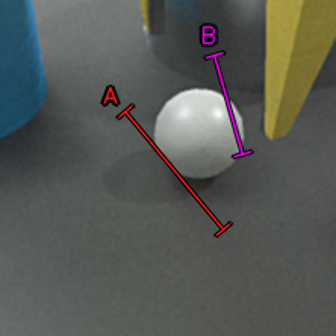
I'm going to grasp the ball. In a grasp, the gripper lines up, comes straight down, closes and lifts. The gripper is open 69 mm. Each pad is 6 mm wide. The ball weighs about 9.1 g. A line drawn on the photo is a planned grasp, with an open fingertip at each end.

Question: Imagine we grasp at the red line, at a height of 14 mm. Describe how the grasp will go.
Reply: A finger catches its edge, and pushes it aside.
